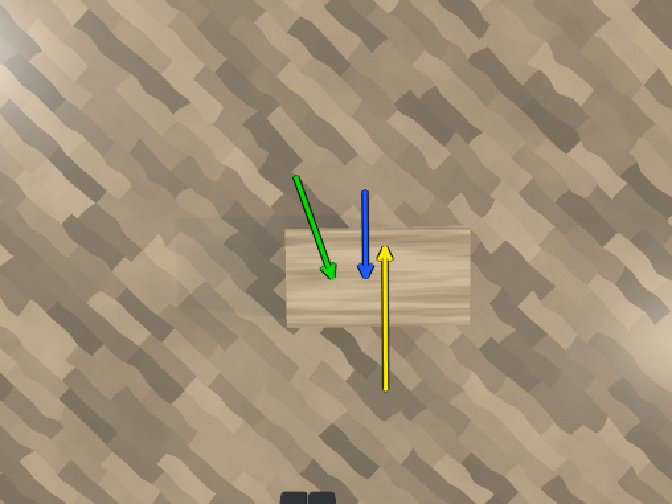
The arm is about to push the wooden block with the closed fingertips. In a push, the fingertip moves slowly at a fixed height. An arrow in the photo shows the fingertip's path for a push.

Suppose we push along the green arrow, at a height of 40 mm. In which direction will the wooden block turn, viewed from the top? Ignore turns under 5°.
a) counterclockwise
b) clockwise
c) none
a

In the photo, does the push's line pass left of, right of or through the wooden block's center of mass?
Left of it

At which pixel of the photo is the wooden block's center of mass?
(370, 277)

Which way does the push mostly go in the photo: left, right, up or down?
down

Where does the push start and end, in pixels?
From (296, 177) to (331, 276)
